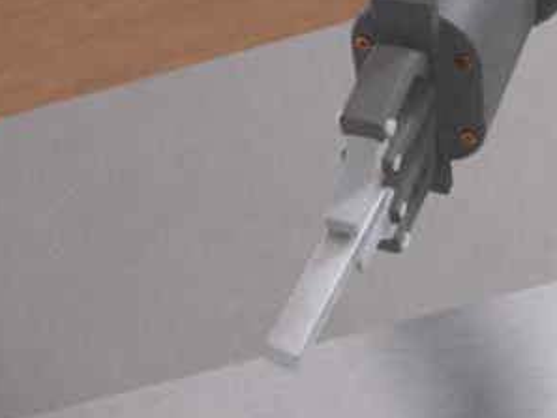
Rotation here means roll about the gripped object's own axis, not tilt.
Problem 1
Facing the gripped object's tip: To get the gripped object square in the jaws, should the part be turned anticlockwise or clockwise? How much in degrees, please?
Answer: anticlockwise, 11 degrees
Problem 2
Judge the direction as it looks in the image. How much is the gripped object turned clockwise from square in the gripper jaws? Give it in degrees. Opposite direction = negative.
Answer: 11
